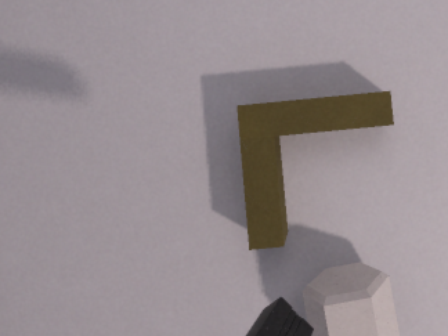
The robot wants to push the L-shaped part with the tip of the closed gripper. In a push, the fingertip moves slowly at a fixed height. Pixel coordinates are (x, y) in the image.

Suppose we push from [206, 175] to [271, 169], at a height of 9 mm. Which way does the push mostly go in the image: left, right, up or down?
right

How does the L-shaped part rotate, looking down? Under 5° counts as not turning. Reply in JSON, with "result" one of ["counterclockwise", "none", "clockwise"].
{"result": "counterclockwise"}
